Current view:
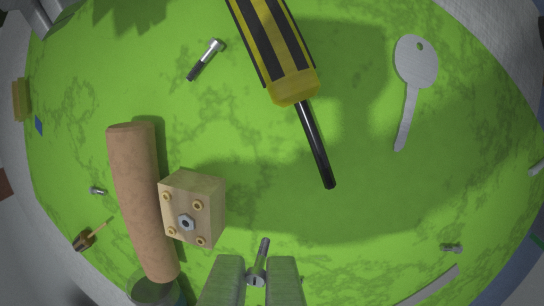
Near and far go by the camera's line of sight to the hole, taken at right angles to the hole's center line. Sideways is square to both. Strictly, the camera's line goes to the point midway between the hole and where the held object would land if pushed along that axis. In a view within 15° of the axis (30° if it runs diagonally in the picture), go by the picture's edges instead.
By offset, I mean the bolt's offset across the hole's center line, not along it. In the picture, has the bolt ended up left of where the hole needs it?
No
